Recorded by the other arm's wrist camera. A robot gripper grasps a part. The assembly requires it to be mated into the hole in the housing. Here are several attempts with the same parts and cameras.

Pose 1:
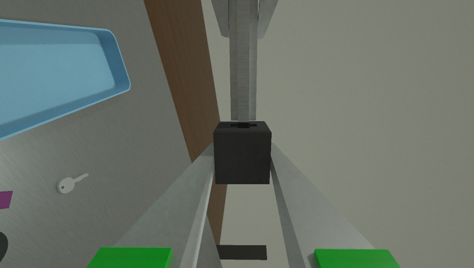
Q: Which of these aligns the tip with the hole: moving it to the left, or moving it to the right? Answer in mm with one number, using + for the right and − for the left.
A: 0.0

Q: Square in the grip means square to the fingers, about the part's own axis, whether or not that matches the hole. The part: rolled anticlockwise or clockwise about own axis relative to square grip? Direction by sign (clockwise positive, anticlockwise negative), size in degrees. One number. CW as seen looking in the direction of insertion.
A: 0
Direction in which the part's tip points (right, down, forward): [0.01, 0.96, 0.26]

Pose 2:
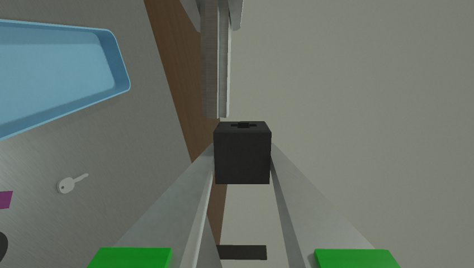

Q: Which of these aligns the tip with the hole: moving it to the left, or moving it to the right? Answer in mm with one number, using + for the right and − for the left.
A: +14.9

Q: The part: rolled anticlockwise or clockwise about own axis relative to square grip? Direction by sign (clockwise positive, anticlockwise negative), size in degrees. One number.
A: +3
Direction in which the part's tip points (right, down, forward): [-0.04, 0.95, 0.31]

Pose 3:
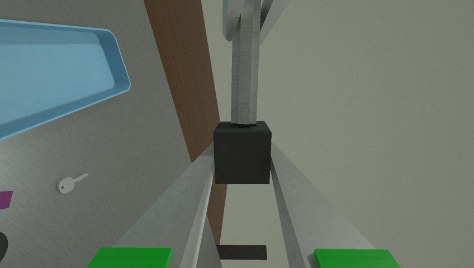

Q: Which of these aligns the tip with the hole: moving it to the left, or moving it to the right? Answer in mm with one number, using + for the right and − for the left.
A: 0.0

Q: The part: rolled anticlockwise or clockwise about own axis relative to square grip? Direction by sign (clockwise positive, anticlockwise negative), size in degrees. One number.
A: +29
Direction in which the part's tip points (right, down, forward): [-0.03, 0.99, 0.15]

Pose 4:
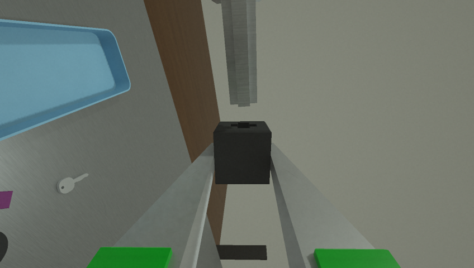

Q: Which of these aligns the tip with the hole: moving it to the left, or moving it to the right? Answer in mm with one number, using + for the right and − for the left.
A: -0.1
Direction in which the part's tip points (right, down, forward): [0.06, 0.88, 0.48]

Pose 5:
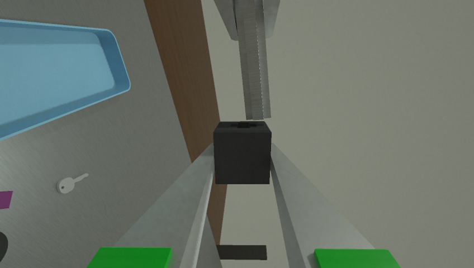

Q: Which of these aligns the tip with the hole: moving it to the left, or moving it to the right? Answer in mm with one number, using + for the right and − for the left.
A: -8.4

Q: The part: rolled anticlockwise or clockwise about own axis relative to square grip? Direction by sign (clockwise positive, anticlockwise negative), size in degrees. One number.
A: -4
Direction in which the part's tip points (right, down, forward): [0.11, 0.97, 0.21]

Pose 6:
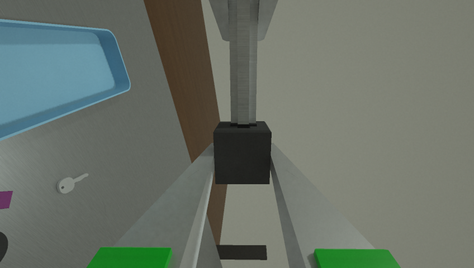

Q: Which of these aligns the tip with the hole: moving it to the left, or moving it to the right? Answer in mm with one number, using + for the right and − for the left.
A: 0.0

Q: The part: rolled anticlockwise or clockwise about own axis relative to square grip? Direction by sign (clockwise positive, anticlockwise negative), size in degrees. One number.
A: 0
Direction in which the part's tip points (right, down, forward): [0.01, 0.96, 0.26]

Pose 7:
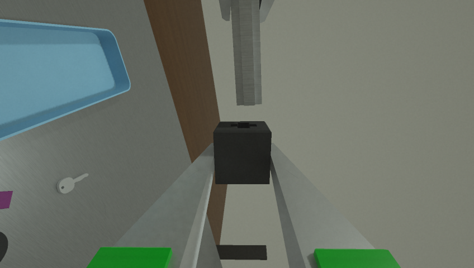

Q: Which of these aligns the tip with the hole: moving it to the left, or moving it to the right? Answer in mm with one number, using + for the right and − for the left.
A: -3.1

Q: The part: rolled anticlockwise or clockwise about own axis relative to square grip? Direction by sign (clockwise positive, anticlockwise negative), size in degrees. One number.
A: +9
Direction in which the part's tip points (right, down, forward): [0.06, 0.96, 0.26]

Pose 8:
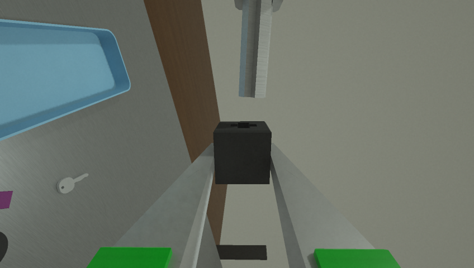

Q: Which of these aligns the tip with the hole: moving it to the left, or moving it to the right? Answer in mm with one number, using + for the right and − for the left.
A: -4.6
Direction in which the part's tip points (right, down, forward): [-0.05, 0.96, 0.27]
